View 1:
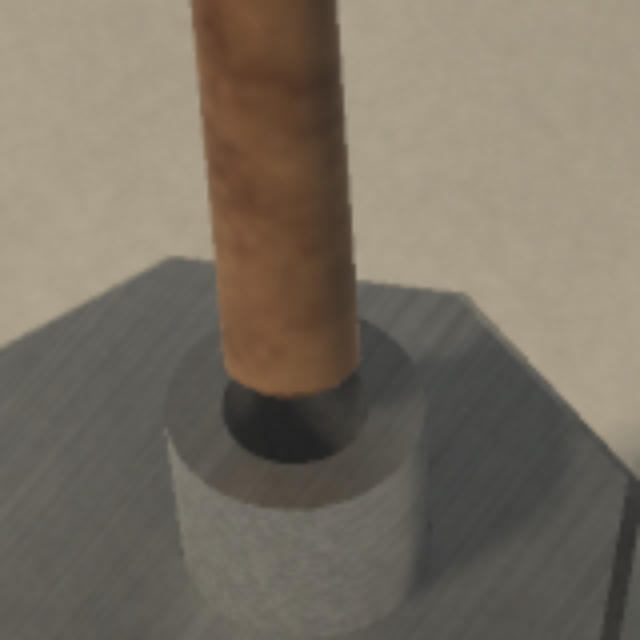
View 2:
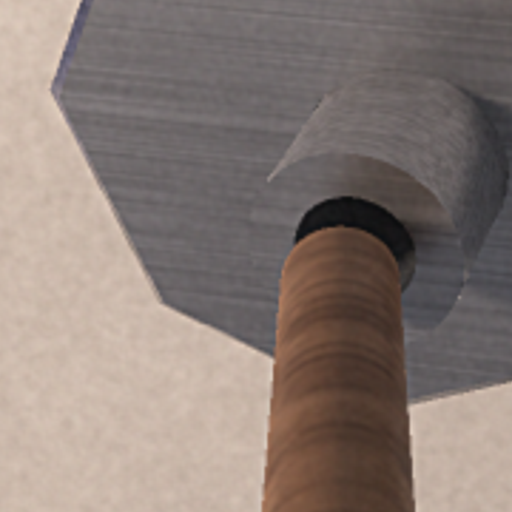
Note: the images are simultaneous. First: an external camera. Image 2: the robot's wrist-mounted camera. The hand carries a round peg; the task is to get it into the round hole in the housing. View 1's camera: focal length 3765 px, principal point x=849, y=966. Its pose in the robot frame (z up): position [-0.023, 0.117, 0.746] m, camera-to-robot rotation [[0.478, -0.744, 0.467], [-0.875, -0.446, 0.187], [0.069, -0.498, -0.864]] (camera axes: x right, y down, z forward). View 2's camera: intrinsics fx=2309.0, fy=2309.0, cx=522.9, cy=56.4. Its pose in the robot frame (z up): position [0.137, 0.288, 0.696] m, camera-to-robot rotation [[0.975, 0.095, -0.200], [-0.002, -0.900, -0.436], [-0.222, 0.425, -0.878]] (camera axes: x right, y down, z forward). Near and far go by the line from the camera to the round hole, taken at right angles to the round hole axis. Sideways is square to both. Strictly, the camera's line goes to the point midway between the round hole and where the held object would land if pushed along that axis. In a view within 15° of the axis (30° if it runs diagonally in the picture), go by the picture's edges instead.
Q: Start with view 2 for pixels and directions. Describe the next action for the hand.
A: Swing the round peg's back end 9 deg to the left and 19 deg further from the camera, pivoting on its tip. Then push it straight in.
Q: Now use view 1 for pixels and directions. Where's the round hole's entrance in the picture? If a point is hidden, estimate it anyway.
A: x=295, y=405
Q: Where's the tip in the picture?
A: x=293, y=369
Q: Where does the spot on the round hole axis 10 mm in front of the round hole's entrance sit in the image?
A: x=285, y=299
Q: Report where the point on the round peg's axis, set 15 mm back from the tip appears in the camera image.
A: x=275, y=143
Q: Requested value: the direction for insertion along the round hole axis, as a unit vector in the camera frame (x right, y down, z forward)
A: [-0.07, 0.50, 0.86]
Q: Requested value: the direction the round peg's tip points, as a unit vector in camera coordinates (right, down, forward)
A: [-0.02, 0.77, 0.64]
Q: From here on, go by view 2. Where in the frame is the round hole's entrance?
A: x=355, y=252
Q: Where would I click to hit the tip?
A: x=340, y=279
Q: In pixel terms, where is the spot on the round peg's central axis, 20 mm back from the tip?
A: x=339, y=389
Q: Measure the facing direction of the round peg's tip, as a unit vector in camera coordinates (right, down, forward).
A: [-0.07, -0.24, 0.97]
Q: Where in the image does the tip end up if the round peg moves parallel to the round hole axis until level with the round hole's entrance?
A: x=355, y=253
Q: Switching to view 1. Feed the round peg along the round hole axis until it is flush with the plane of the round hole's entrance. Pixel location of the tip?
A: x=296, y=406
